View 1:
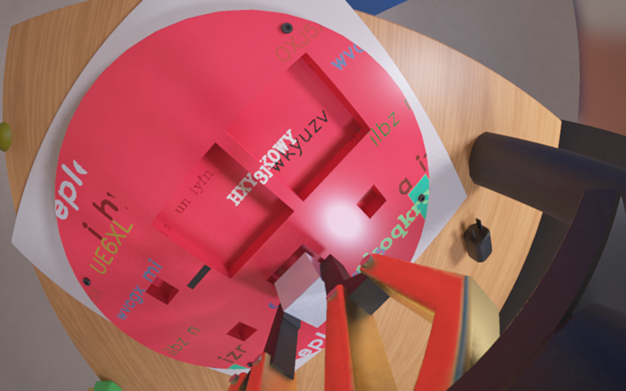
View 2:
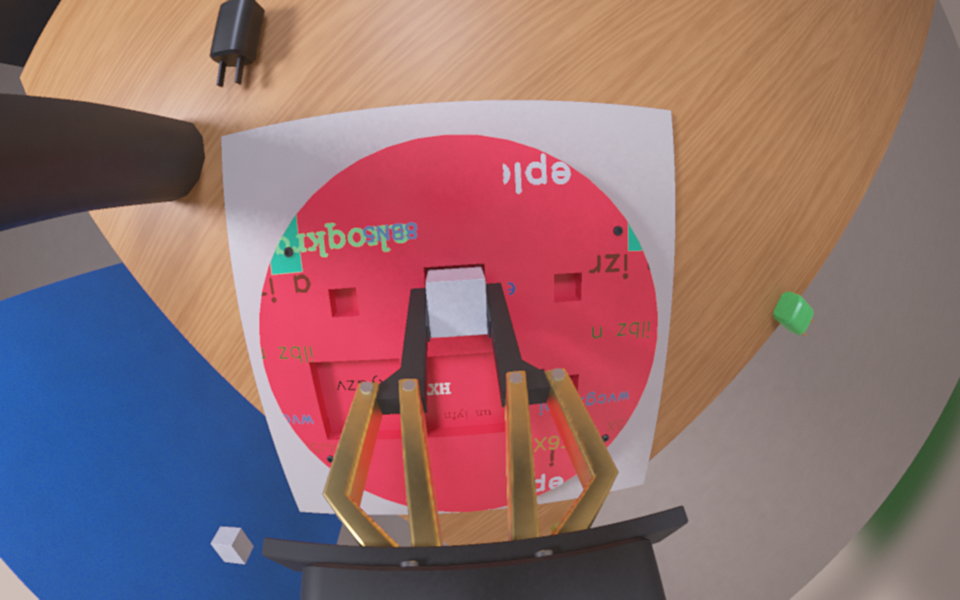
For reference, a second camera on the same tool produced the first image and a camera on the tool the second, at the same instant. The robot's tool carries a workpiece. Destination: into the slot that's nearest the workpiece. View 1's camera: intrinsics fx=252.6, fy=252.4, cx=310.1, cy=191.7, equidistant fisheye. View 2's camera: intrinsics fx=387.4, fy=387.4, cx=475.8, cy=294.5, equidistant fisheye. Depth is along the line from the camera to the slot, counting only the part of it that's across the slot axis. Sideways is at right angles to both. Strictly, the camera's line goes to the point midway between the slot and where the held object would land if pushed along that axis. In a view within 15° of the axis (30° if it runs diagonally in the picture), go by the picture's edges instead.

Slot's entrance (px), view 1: [302, 274]
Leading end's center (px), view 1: [305, 278]
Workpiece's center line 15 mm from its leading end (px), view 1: [313, 294]
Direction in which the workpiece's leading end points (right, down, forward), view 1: [-0.30, -0.28, 0.91]
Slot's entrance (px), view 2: [455, 295]
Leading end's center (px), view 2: [456, 294]
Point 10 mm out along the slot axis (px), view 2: [456, 300]
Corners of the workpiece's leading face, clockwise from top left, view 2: [428, 270], [480, 267], [483, 316], [432, 319]
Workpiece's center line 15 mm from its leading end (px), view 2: [456, 303]
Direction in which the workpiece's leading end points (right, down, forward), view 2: [-0.07, -0.28, 0.96]
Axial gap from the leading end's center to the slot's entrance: 0.0025 m
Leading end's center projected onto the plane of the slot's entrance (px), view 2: [456, 292]
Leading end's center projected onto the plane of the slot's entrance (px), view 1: [303, 275]

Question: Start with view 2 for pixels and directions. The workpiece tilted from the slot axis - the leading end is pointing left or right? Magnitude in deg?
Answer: 0°
